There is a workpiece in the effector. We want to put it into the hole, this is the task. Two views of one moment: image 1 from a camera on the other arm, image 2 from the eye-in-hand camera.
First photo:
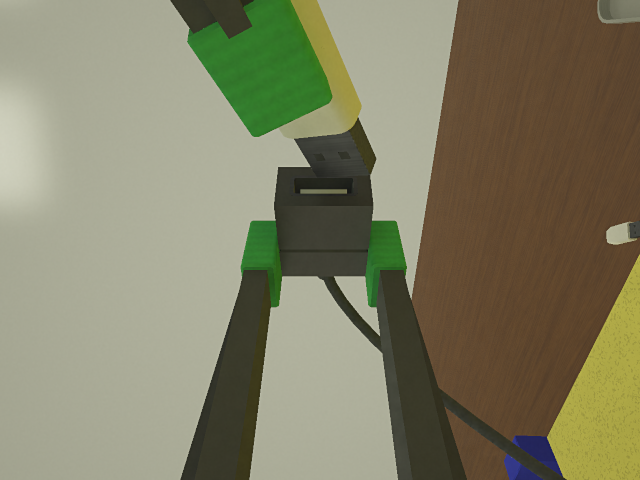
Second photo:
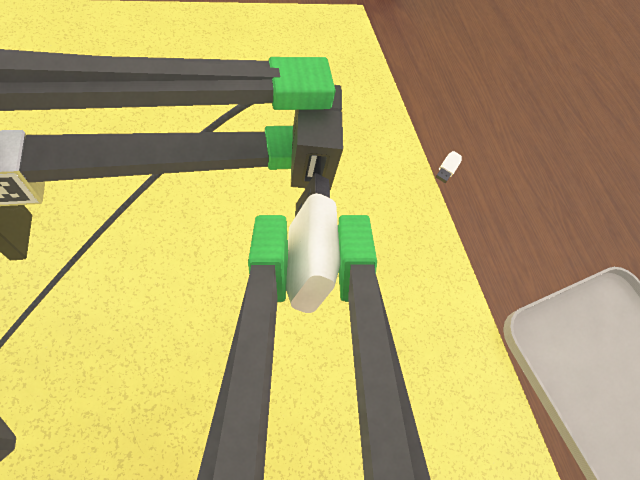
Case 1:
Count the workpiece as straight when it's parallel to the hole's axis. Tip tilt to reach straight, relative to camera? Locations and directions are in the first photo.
3° toward the camera.
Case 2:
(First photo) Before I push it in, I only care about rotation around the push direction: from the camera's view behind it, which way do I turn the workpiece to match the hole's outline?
Counterclockwise
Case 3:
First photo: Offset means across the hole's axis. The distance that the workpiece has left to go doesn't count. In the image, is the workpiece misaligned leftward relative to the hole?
No
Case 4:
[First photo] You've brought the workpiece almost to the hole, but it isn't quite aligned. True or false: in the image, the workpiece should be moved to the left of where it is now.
True
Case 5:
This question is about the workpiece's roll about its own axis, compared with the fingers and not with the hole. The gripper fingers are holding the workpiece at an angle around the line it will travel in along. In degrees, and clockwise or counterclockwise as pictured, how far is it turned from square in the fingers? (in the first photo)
29 degrees, clockwise
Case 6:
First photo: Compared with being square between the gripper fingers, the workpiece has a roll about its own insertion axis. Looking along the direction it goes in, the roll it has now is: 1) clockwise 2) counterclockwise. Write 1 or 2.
1
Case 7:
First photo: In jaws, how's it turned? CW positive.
+29°
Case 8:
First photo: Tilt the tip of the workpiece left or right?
Left
